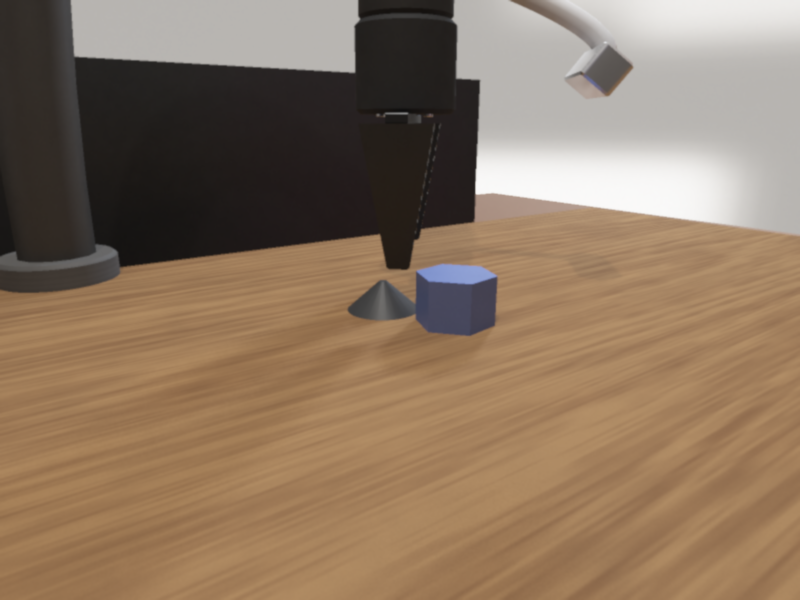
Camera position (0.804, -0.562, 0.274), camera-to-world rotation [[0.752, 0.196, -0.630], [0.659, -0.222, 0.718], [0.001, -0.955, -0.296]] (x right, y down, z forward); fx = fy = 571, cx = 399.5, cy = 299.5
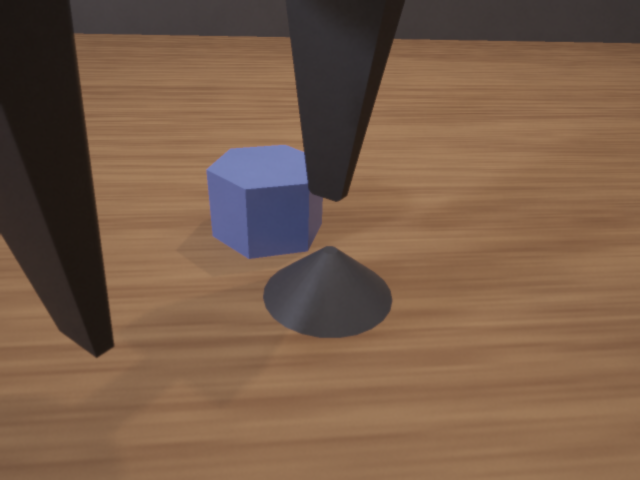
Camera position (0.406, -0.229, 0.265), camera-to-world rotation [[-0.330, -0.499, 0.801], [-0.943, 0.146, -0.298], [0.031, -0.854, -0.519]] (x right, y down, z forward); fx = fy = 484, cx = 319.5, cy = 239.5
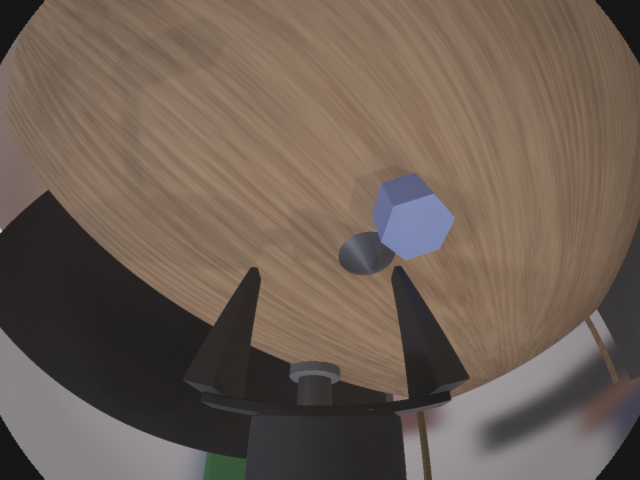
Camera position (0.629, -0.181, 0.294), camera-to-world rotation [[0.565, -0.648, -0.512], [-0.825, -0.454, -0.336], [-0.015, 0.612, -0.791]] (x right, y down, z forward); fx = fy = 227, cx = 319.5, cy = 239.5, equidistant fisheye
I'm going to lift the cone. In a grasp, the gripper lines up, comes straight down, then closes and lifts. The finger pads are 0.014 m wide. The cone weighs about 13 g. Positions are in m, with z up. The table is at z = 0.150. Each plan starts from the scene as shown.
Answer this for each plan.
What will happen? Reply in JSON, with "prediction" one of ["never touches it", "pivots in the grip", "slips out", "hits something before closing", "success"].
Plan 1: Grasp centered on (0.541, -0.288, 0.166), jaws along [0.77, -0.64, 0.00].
{"prediction": "slips out"}
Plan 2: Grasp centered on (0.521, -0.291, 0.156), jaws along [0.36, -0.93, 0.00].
{"prediction": "never touches it"}
